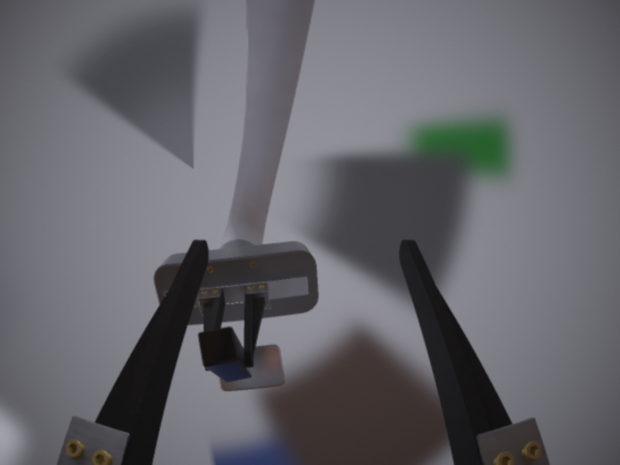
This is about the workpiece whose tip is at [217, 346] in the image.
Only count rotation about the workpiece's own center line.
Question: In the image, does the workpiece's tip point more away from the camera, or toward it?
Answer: toward

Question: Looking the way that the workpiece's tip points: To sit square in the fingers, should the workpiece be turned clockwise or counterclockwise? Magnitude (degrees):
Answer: 6.4° counterclockwise

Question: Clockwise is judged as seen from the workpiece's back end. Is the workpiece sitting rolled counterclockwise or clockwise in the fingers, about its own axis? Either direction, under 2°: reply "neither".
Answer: clockwise

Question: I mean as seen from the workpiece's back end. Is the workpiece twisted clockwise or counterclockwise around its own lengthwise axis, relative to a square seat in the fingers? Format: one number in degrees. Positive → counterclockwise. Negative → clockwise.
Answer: -6.4

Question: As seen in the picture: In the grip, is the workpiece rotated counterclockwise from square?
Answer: yes
